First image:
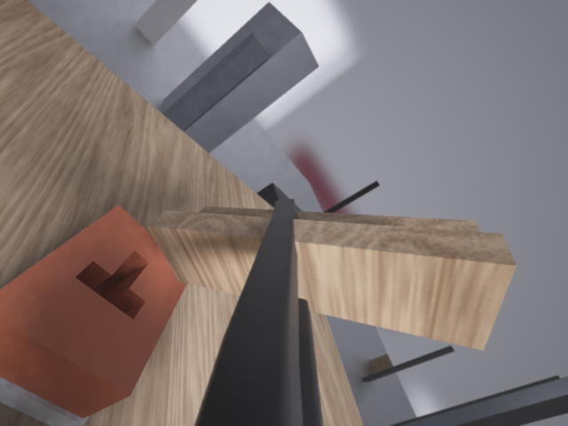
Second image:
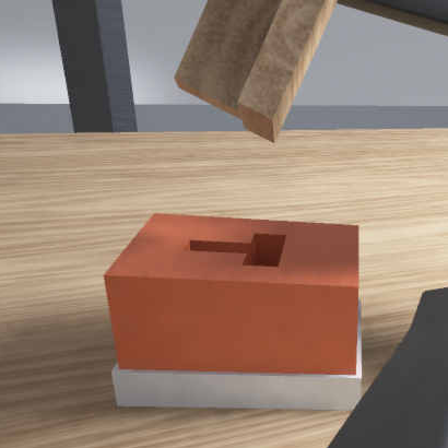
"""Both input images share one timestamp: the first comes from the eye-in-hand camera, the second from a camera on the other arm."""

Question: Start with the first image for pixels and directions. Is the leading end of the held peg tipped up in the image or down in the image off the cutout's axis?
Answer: up
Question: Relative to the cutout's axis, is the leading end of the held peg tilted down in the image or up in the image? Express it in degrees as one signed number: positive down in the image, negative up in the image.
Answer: -29
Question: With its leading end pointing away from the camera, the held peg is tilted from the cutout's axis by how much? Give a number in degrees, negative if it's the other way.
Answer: 18
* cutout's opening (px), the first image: [125, 275]
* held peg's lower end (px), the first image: [188, 232]
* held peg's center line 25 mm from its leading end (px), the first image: [223, 236]
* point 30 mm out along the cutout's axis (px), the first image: [157, 254]
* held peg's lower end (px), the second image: [225, 108]
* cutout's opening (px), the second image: [234, 247]
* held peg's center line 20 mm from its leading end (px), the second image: [246, 61]
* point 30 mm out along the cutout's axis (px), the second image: [230, 177]
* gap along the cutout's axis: 57.1 mm
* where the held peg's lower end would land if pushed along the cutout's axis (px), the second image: [234, 247]
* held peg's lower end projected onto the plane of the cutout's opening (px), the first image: [126, 275]
